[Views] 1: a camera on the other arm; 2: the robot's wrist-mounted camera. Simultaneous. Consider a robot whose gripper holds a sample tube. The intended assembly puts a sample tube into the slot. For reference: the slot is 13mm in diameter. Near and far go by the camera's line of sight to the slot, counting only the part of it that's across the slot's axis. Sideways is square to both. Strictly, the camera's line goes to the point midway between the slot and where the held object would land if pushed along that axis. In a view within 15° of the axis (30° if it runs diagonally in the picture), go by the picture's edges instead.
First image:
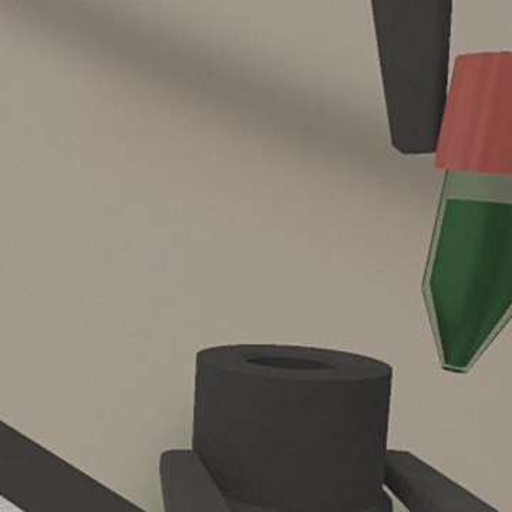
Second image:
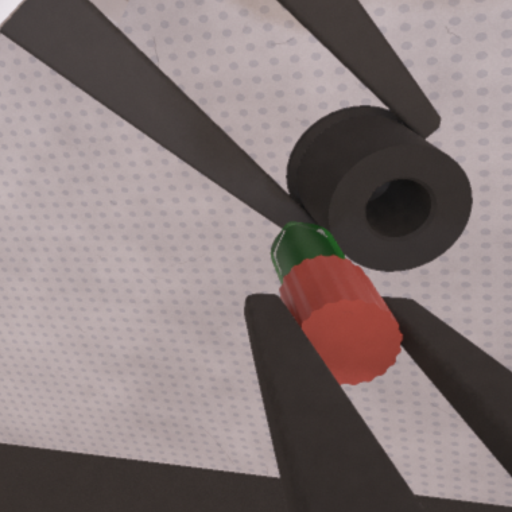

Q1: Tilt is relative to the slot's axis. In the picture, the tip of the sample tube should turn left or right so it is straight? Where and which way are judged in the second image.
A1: left

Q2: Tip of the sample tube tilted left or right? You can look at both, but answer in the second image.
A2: Right

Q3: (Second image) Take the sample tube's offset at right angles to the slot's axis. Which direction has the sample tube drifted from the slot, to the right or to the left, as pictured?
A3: It has drifted to the left.

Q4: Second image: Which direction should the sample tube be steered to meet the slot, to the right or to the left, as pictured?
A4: It should be steered to the right.

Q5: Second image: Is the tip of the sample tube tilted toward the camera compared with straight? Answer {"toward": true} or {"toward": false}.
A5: {"toward": false}
